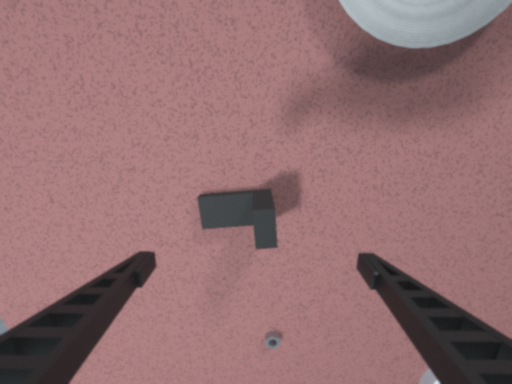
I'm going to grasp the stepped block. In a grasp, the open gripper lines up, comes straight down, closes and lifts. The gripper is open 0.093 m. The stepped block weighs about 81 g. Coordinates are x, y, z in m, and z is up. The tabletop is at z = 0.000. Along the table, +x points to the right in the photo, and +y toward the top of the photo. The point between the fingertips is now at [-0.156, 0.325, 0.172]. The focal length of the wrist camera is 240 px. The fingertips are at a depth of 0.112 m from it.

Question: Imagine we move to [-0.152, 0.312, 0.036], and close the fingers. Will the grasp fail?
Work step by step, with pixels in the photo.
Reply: Open fingertips: [215, 197] and [306, 198]
Their height above the table: 0.036 m
Way in: clear.
The fingers overlap it by 0.033 m from their tips.
Width at the pads: 0.020 m
Once gripped, the pads press on it head-on.
Weight: about 81 g
Center of mass: [249, 213], 0.025 m horizontally from the middle of where it's gripped
The pads can hold that.
Answer: No.

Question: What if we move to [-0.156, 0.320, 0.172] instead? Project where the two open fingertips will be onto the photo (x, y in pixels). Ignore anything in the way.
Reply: [157, 268] and [355, 269]

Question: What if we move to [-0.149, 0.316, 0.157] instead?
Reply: [181, 259] and [356, 260]

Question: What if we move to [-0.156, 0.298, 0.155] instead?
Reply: [173, 284] and [339, 286]

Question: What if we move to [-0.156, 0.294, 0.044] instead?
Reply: [210, 216] and [302, 217]
